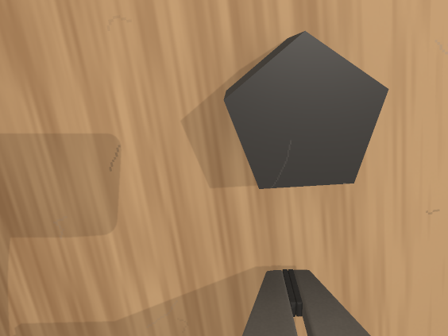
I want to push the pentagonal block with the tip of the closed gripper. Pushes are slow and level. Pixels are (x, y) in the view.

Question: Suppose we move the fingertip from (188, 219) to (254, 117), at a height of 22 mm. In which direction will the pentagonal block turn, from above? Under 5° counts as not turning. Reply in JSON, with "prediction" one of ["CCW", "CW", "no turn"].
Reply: {"prediction": "CW"}
